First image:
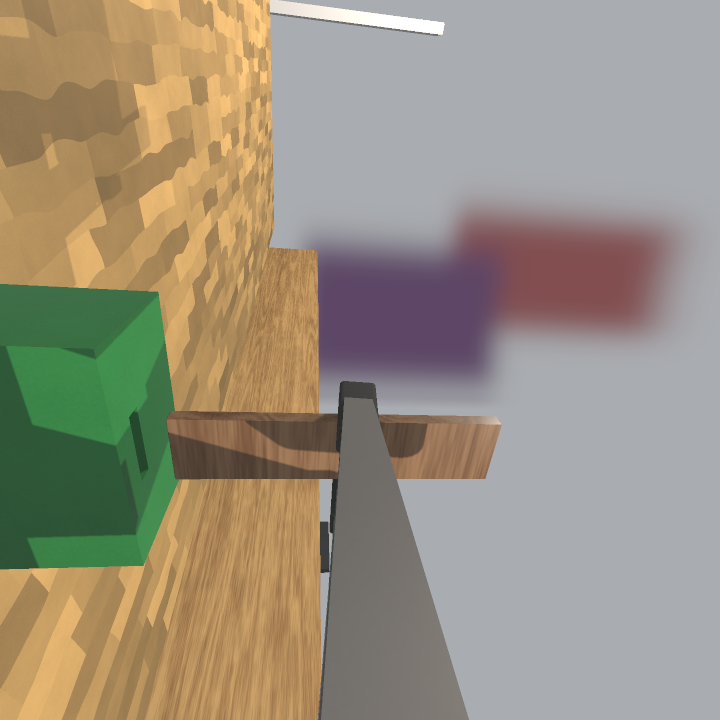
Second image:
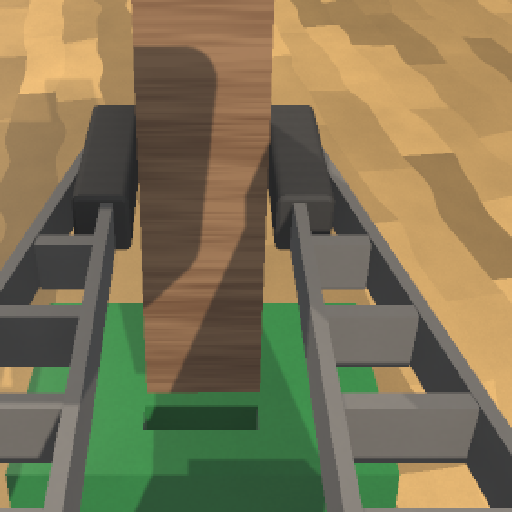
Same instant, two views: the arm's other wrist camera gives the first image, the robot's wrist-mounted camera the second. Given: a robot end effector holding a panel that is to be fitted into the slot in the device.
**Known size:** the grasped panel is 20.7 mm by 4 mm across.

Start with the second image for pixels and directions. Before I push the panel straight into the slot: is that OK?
Yes. It's lined up and straight, so push it straight in.

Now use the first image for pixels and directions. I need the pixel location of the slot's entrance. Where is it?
(139, 444)

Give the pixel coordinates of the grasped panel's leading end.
(172, 445)

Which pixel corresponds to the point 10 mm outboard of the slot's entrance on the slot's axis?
(177, 445)

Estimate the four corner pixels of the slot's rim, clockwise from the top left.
(136, 406), (148, 468), (141, 481), (128, 417)

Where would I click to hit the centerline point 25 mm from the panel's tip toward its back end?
(264, 446)

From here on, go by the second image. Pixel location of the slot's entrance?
(201, 417)

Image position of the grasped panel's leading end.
(203, 383)

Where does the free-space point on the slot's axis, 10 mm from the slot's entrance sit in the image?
(201, 379)

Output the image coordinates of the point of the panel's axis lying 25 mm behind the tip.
(203, 278)

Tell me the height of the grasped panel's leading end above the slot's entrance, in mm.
8.7 mm

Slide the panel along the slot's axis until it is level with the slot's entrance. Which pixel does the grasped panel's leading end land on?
(203, 417)

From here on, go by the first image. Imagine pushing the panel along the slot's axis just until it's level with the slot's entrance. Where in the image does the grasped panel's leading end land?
(139, 445)

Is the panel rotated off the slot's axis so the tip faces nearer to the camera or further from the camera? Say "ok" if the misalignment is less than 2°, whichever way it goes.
ok
